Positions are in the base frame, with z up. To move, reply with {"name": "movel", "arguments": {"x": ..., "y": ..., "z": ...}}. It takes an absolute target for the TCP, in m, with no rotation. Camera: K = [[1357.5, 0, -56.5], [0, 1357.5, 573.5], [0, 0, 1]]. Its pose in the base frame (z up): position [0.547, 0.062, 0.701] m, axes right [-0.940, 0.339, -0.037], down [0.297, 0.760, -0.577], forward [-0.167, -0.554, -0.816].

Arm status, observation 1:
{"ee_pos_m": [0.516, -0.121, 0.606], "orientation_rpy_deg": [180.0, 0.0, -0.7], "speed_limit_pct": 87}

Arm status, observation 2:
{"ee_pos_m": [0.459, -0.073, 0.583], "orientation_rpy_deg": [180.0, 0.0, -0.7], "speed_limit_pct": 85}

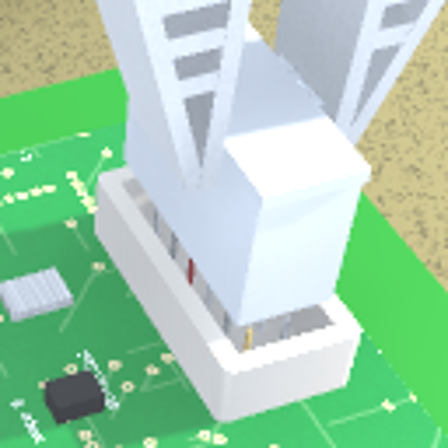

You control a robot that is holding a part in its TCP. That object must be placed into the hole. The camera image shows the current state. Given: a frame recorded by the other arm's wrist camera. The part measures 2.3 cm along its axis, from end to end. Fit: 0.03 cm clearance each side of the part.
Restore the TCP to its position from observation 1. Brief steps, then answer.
Now at [0.459, -0.073, 0.583]
Move by [0.057, -0.048, 0.023]
x: 0.459 + 0.057 = 0.516
y: -0.073 - 0.048 = -0.121
z: 0.583 + 0.023 = 0.606
=> {"name": "movel", "arguments": {"x": 0.516, "y": -0.121, "z": 0.606}}
